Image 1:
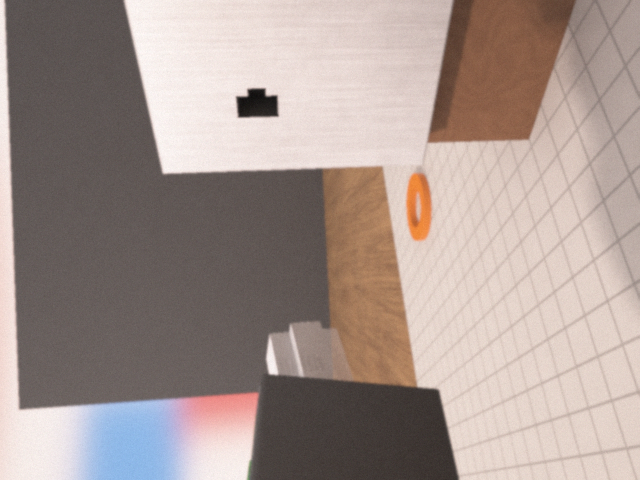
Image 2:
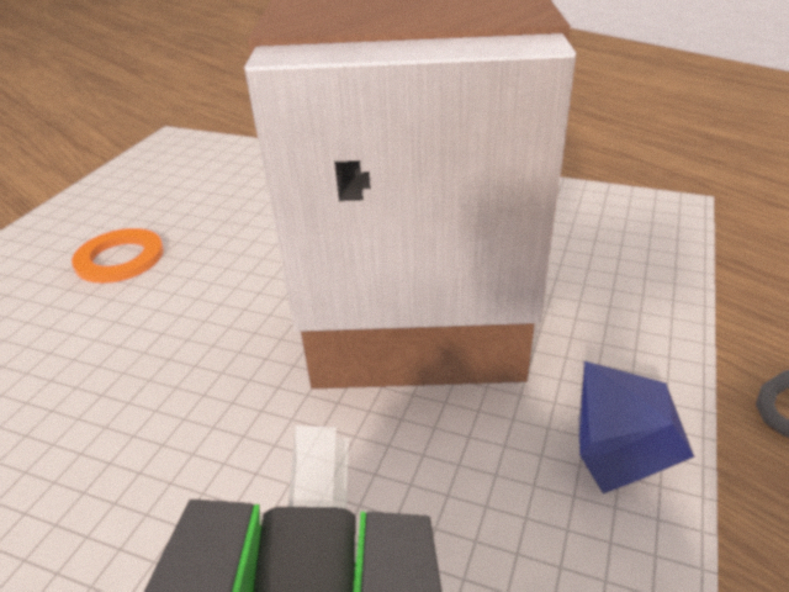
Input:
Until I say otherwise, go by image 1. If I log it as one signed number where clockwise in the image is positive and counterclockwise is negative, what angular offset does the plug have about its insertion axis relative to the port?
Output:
8°
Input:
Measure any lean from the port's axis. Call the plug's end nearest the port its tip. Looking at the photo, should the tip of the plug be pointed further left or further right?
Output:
It should be pointed further right.
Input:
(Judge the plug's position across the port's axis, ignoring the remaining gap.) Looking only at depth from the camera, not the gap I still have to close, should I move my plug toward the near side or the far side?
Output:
Toward the near side.
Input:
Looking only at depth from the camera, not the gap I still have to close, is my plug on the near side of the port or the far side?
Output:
It's on the far side.
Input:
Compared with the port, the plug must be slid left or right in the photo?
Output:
Left
